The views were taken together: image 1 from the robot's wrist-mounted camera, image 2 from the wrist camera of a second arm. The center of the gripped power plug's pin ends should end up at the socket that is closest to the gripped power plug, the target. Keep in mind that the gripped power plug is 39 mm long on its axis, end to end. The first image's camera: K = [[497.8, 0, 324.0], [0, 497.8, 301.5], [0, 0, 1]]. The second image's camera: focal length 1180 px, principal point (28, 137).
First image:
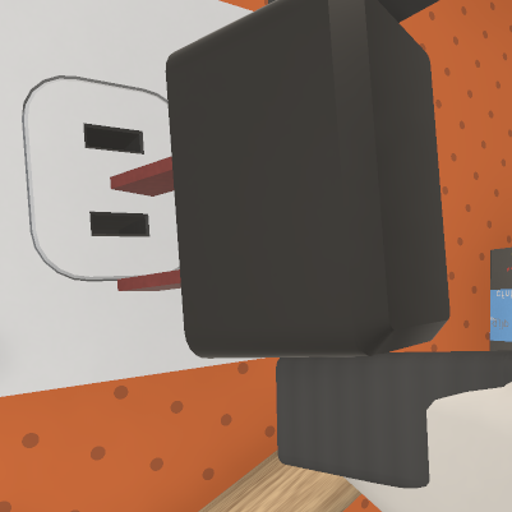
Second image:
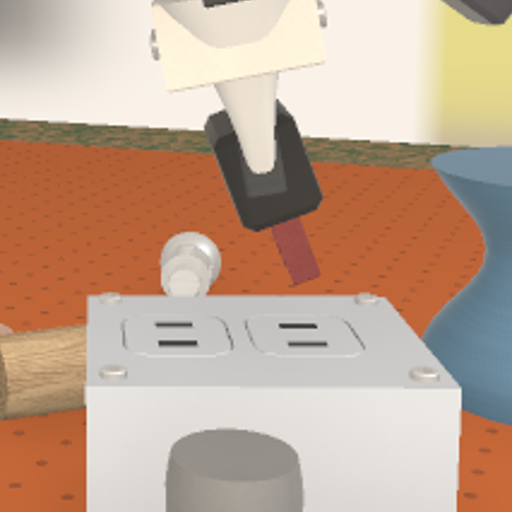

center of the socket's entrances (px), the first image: (117, 182)
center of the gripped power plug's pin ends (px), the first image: (133, 236)
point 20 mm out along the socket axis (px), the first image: (161, 146)
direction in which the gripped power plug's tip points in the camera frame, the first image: [-0.84, 0.07, 0.54]
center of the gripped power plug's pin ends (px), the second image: (302, 271)
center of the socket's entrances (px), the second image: (302, 334)
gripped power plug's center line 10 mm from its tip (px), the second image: (287, 231)
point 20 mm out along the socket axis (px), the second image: (304, 245)
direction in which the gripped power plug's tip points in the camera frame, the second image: [0.38, 0.91, 0.16]
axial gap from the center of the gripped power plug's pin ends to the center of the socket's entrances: 11.6 mm
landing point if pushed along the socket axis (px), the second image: (301, 321)
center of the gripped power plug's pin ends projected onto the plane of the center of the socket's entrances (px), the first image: (112, 246)
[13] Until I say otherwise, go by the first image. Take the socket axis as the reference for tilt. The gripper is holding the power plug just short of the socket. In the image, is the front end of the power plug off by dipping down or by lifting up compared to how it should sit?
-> down
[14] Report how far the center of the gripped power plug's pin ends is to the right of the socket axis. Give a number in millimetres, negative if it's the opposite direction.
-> -0.7
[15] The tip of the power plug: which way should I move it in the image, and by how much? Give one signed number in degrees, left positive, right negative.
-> -21°
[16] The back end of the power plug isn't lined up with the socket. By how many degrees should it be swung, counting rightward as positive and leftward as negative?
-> -21°
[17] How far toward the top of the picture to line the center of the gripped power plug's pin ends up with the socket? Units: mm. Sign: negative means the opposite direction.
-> 9.6
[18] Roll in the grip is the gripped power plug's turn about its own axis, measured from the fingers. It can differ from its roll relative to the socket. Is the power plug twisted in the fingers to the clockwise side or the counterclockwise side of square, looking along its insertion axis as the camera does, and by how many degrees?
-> the counterclockwise side, 5 degrees
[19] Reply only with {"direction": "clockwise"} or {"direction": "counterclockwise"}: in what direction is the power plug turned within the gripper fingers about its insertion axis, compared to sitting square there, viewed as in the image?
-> {"direction": "counterclockwise"}
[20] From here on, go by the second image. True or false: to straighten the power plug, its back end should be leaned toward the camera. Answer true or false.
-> false
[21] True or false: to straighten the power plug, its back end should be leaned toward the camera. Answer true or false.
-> false
